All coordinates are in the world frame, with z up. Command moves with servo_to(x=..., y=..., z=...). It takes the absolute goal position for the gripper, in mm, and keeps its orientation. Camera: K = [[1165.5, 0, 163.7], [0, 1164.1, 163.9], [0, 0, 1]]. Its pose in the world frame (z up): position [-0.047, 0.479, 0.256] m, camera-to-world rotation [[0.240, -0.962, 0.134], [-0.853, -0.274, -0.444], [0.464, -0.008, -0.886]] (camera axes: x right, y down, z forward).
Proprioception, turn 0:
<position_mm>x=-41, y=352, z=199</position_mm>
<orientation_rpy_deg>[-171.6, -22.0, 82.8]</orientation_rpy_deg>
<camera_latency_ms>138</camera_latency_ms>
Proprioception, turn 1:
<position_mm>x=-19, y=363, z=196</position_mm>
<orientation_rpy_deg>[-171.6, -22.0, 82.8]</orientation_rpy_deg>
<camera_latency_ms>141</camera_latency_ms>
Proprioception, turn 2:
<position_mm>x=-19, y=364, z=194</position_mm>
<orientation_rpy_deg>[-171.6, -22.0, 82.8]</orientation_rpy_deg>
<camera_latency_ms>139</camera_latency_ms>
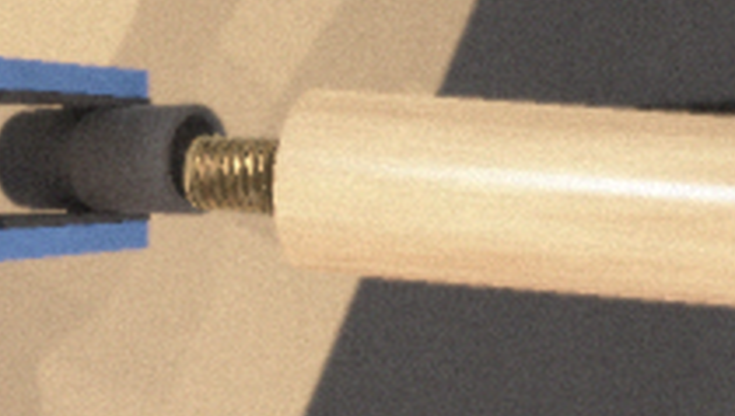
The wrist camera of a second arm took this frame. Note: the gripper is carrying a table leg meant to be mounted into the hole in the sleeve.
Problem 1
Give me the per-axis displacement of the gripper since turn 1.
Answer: x=0, y=1, z=-2
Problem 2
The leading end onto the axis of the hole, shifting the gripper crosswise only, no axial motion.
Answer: servo_to(x=-17, y=362, z=193)
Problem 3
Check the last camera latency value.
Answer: 139 ms
